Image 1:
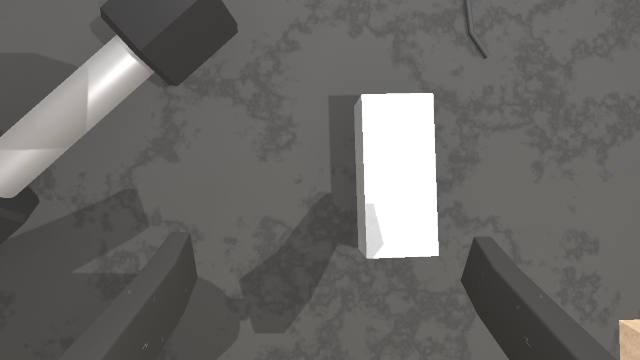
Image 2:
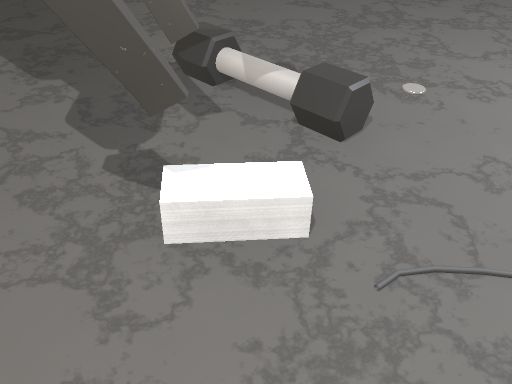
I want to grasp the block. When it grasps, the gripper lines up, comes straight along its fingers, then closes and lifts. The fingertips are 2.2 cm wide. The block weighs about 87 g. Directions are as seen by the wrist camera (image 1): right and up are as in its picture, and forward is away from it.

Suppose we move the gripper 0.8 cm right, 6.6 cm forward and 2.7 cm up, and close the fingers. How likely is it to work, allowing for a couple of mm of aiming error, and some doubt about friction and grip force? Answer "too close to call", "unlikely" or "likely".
too close to call

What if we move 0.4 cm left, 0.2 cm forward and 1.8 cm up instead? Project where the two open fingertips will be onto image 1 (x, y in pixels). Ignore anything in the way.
[183, 205] and [453, 210]

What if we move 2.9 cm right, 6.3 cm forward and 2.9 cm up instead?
[290, 177] and [473, 181]

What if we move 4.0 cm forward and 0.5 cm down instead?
[223, 248] and [432, 251]
